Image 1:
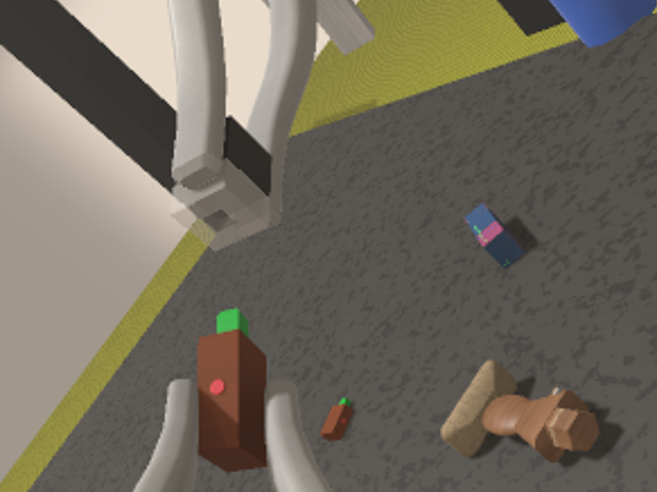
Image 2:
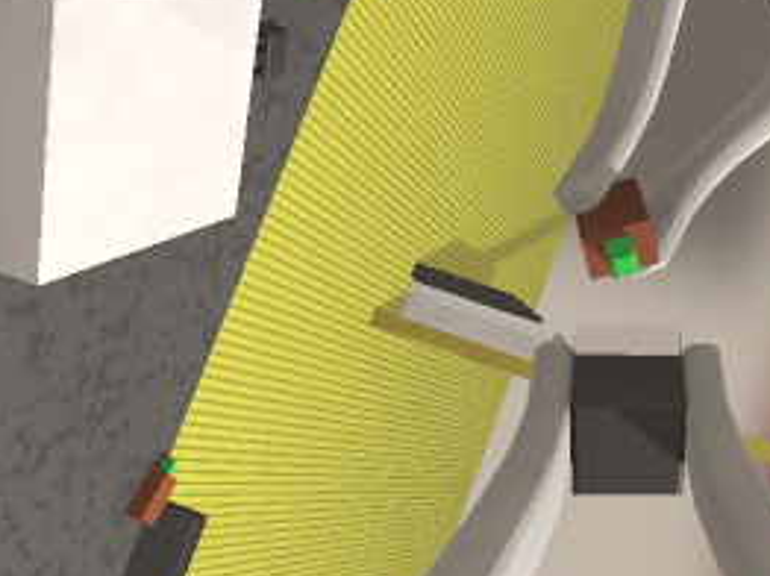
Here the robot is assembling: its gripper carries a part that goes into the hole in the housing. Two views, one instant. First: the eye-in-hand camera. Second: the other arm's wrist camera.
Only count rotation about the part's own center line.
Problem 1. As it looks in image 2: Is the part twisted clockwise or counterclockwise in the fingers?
clockwise

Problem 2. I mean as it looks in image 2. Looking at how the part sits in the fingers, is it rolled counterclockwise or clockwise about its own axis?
clockwise

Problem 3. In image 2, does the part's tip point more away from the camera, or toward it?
toward

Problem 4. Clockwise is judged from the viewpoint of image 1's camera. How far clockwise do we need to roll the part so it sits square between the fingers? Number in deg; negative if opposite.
26

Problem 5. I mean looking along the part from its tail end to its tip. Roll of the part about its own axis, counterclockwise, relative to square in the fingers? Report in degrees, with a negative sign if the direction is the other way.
26
